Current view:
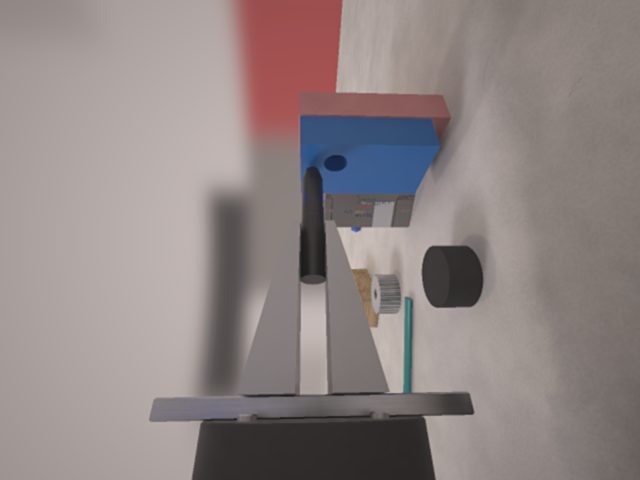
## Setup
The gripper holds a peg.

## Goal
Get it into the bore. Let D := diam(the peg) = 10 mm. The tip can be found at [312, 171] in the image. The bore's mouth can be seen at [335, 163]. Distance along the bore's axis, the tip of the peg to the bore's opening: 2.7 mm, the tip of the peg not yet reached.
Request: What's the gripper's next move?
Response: Shift the peg 0.0114 m to the right and 0.0017 m toward the viewer. Then slide it straight in.
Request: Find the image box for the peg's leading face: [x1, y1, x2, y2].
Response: [305, 166, 319, 175]
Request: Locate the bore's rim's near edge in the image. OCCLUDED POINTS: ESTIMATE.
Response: [335, 154]
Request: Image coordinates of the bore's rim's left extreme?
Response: [323, 164]
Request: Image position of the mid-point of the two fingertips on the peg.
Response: [312, 227]
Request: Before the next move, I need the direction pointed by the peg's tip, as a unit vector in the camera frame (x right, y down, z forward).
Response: [-0.02, -0.86, 0.50]
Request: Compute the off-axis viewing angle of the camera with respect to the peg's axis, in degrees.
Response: 46.4°
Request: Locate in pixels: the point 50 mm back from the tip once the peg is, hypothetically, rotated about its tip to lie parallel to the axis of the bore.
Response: [314, 265]
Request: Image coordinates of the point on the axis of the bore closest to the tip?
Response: [335, 167]
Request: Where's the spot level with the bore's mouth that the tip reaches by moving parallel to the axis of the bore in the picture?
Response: [312, 167]
